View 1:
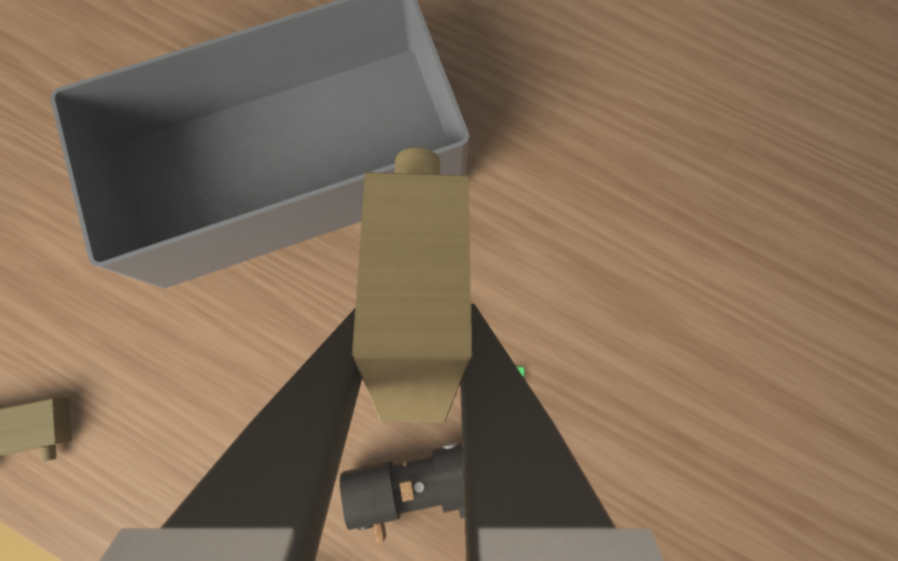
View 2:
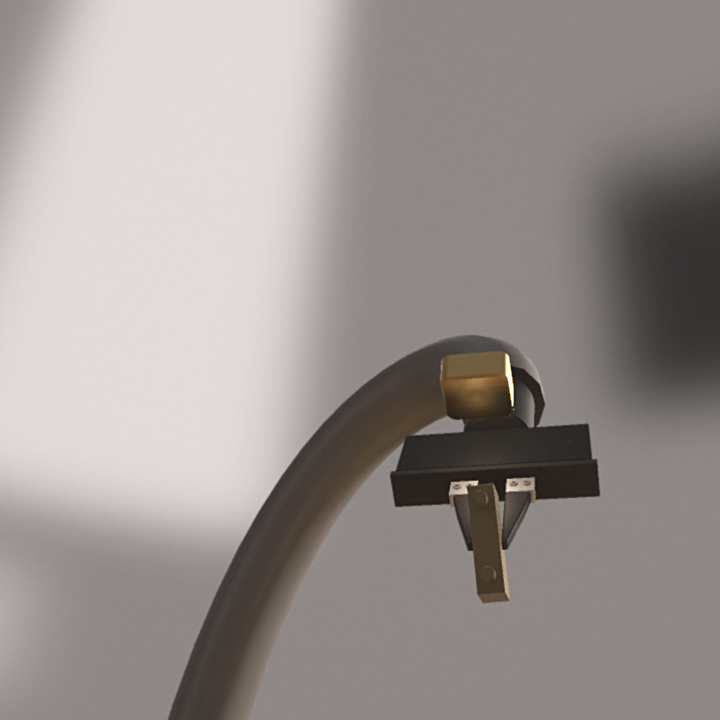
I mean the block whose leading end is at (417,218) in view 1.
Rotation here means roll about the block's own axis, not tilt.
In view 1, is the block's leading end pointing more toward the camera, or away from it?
away
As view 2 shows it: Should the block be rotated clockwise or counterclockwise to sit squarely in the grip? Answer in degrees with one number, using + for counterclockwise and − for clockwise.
-3.5
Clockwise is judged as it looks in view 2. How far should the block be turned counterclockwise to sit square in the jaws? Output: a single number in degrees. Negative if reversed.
-3.5
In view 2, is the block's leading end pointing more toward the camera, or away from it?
toward
